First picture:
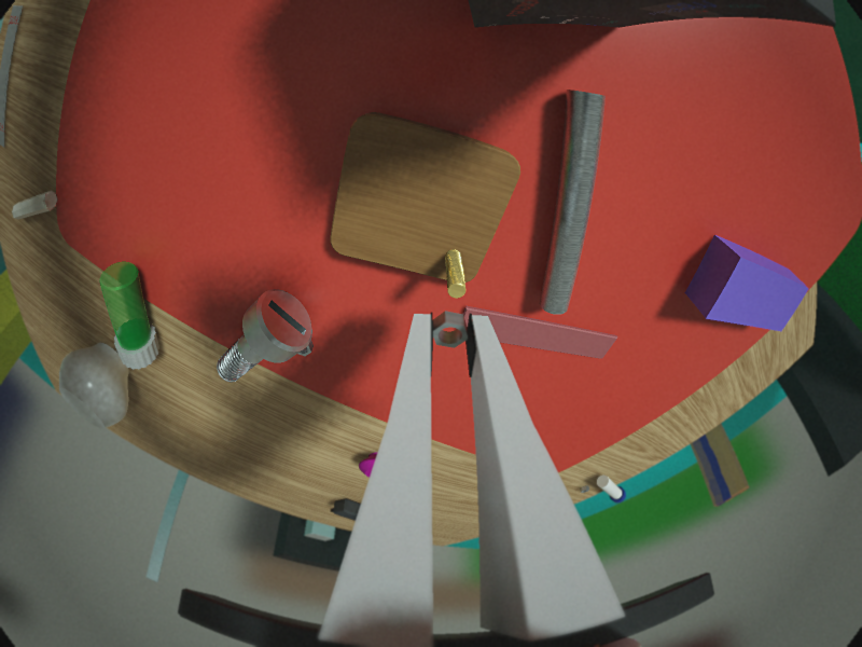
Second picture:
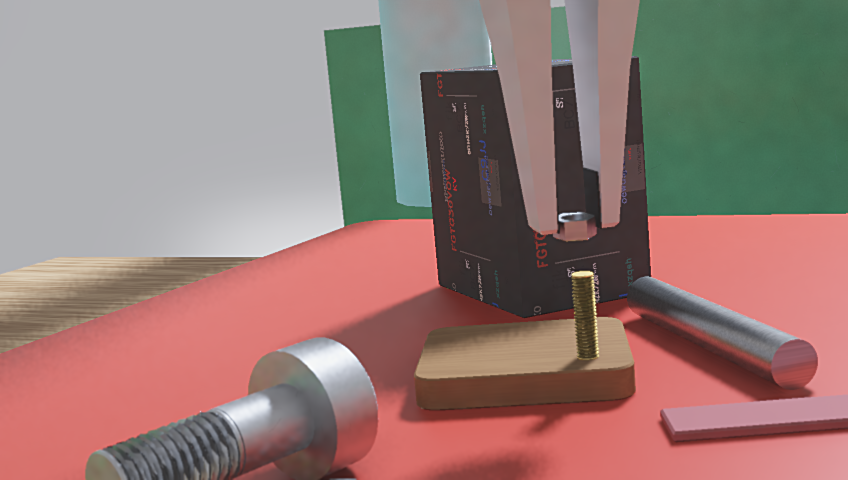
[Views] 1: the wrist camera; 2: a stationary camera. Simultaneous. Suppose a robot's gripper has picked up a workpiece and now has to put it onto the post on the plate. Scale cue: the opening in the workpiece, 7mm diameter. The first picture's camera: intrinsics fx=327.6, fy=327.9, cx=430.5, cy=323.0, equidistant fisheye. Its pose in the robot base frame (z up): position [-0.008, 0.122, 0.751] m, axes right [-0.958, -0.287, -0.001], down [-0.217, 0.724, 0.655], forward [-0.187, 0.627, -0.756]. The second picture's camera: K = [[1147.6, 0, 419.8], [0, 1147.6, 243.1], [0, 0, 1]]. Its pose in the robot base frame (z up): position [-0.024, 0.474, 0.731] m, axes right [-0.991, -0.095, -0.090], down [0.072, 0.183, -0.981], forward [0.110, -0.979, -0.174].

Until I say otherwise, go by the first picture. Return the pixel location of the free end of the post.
[456, 291]
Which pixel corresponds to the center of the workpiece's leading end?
[449, 323]
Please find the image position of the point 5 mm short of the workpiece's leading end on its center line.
[450, 335]
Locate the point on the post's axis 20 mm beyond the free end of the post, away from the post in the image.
[461, 334]
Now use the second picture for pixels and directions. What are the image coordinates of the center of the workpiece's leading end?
[575, 236]
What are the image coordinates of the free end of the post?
[582, 273]
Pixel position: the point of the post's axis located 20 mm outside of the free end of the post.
[577, 198]
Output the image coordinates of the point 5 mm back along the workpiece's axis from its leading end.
[574, 217]
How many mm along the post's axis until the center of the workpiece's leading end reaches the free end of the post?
11 mm
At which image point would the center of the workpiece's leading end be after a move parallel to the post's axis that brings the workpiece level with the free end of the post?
[577, 277]
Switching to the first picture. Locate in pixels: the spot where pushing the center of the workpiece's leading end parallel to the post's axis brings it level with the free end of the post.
[448, 301]
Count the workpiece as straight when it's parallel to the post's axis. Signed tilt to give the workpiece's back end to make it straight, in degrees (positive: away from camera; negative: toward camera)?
-3.7°
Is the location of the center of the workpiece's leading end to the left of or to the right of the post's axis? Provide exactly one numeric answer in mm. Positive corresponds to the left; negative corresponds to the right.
3
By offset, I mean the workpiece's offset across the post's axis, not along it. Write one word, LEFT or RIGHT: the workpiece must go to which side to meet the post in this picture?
RIGHT
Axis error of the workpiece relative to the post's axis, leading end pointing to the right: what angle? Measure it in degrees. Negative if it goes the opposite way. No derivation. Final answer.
0.7
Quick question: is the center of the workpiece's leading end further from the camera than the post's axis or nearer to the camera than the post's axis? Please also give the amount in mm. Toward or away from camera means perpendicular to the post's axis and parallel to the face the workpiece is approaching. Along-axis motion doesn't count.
Further, 4 mm
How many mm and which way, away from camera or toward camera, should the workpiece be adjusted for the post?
4 mm toward the camera.
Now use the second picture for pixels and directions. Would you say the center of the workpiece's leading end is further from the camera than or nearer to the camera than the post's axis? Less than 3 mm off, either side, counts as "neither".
Nearer
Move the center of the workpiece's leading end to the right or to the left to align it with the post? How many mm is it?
Right, 1 mm
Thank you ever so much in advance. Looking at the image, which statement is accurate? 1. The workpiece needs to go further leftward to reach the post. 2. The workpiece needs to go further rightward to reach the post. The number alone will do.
2
